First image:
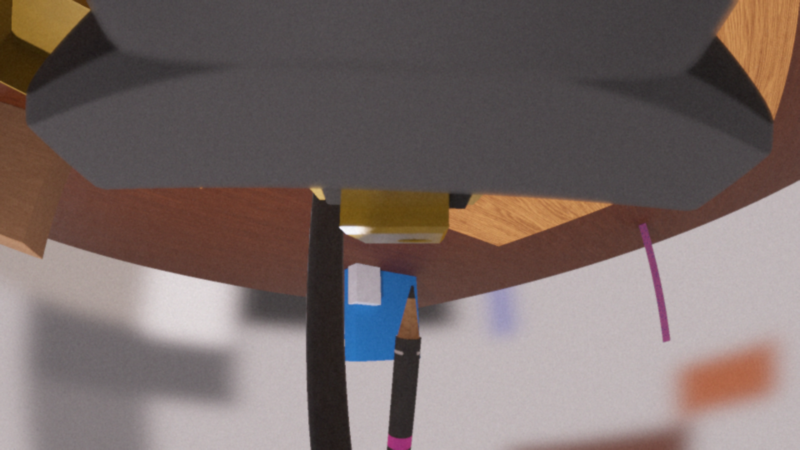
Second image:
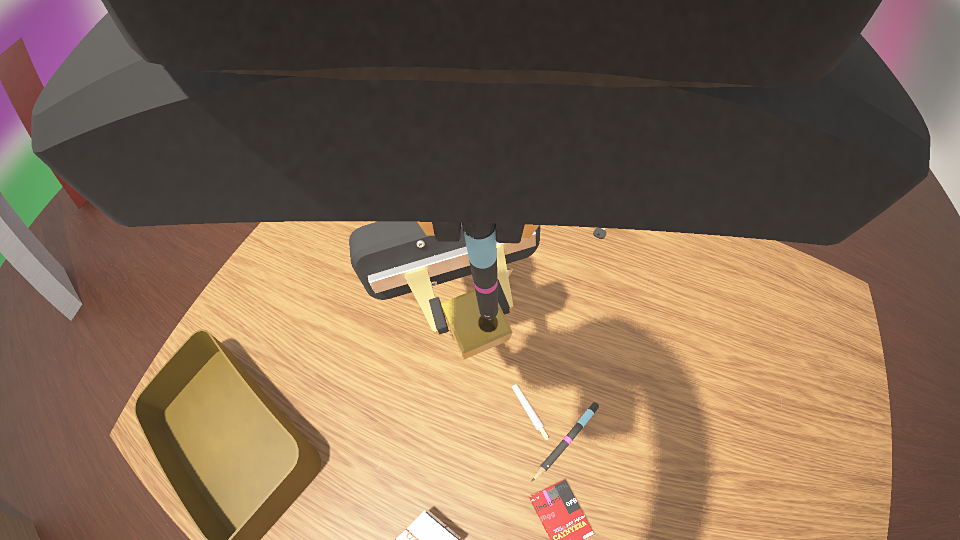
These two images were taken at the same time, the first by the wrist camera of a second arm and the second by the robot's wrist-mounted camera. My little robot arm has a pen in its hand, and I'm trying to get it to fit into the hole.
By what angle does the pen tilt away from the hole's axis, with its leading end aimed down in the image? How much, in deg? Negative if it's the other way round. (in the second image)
-0.5
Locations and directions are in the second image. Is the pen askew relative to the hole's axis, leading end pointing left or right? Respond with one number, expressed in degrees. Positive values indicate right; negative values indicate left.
4.0
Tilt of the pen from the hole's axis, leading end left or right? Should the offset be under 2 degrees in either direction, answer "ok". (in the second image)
Right
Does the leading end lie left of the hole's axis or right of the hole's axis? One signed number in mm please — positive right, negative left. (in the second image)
0.2
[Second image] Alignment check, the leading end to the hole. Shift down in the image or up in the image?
Up
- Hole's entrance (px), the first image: [414, 240]
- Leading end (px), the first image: [412, 285]
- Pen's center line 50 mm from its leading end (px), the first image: [401, 423]
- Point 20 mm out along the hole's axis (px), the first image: [414, 302]
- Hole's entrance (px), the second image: [488, 322]
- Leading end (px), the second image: [489, 319]
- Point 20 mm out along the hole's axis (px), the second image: [489, 312]
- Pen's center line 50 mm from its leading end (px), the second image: [486, 286]
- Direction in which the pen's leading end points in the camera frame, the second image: [0.05, 0.38, 0.92]
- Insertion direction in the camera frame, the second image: [-0.02, 0.39, 0.92]
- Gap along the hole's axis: 14.6 mm
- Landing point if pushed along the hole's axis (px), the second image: [488, 326]
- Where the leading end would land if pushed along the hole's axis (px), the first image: [412, 241]
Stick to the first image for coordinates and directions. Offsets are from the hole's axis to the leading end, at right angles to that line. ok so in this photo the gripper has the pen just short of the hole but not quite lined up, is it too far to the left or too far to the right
too far to the left
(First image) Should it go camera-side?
Yes.
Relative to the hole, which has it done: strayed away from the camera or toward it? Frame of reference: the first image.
away
